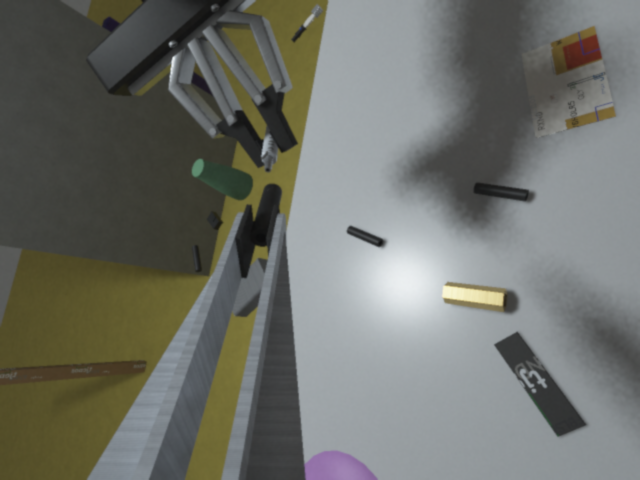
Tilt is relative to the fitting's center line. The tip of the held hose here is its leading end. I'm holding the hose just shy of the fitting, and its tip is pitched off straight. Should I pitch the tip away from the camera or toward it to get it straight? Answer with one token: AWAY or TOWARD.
TOWARD
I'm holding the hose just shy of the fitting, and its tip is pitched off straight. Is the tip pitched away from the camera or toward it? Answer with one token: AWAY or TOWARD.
AWAY
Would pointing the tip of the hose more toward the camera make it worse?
No
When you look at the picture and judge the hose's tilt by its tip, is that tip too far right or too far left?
The tip is too far right.
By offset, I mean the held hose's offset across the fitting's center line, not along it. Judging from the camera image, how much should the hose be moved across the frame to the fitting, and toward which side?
4.0 mm toward the left
